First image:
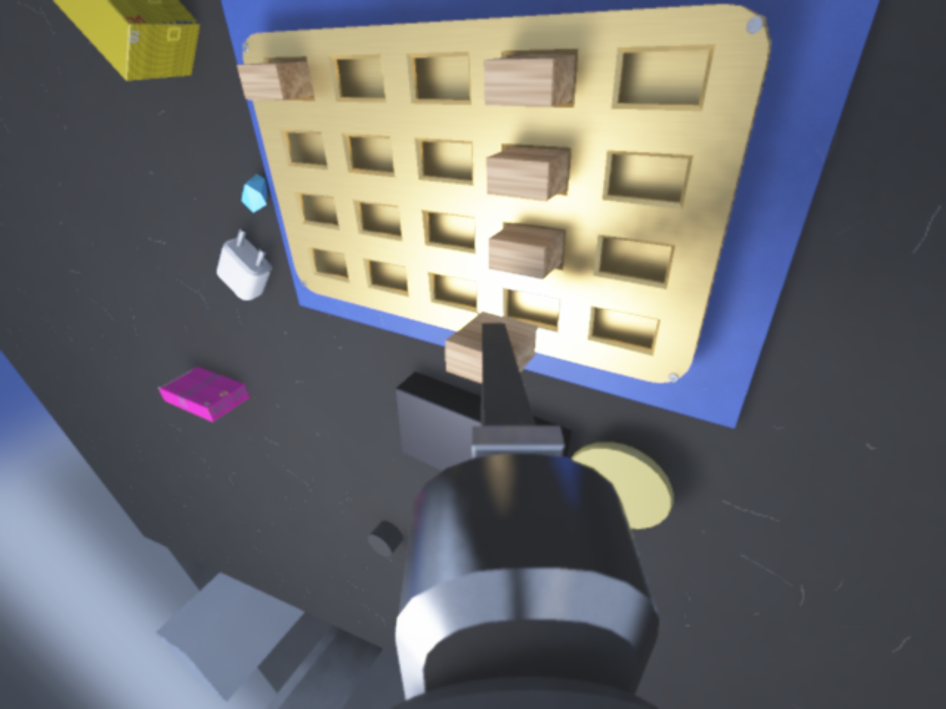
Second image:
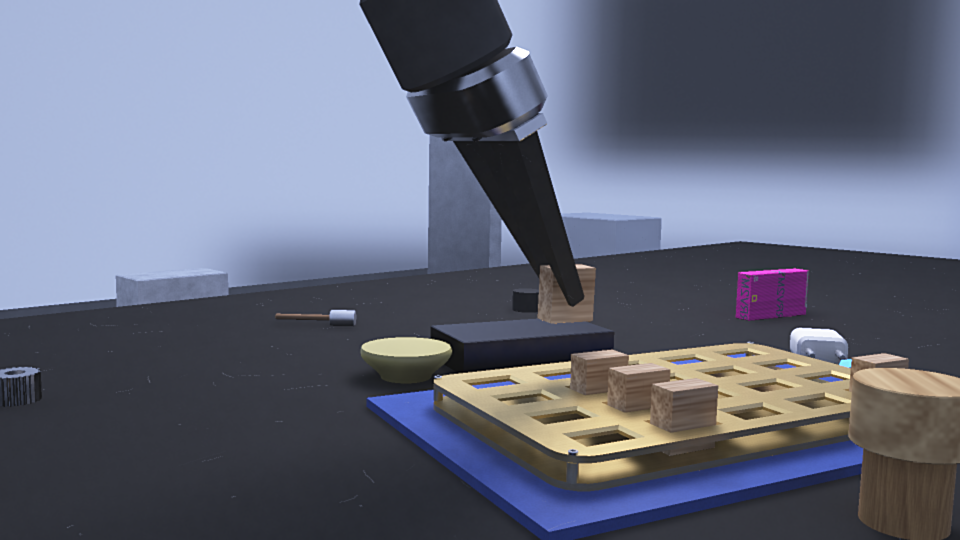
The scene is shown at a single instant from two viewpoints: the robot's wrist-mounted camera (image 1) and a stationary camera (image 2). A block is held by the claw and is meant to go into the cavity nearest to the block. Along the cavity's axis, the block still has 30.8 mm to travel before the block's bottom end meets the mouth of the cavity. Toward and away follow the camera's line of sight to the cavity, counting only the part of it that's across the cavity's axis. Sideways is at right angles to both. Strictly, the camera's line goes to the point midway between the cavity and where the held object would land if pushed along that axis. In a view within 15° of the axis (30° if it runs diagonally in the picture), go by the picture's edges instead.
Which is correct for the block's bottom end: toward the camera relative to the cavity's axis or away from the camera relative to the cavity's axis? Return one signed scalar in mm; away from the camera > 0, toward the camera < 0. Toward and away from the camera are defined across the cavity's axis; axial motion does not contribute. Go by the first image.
-6.5
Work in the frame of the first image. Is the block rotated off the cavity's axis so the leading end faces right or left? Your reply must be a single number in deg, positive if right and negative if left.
1
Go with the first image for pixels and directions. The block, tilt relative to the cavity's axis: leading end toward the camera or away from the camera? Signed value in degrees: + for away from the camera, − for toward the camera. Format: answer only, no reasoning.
0
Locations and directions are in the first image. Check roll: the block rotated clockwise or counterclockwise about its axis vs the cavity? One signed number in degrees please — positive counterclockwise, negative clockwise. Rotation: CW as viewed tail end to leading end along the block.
-2
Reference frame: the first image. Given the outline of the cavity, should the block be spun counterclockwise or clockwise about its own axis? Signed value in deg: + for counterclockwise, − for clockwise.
2
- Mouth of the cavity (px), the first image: [530, 309]
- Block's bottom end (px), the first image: [508, 332]
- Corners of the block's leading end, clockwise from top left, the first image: [482, 310], [538, 325], [535, 355], [482, 338]
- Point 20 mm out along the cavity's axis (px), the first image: [511, 329]
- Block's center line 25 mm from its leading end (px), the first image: [478, 360]
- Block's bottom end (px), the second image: [565, 319]
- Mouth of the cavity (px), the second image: [564, 373]
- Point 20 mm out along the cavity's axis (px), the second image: [565, 337]
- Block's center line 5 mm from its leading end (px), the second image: [565, 310]
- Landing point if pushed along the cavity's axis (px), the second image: [563, 376]
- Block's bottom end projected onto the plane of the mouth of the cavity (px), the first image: [538, 302]
